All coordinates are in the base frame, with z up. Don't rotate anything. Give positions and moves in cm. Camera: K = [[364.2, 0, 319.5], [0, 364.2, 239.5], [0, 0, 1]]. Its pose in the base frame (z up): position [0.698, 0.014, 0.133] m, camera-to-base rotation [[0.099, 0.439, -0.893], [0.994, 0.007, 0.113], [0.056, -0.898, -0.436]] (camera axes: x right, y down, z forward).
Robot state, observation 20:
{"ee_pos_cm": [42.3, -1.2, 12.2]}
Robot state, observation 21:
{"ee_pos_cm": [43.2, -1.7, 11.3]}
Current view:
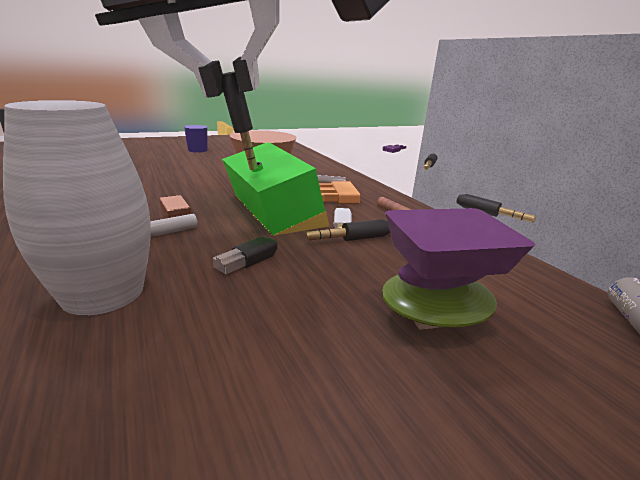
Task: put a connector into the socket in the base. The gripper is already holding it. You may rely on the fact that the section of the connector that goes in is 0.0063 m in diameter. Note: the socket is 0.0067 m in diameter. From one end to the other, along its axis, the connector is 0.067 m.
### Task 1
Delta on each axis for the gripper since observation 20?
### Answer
[0.9, -0.5, -0.9]
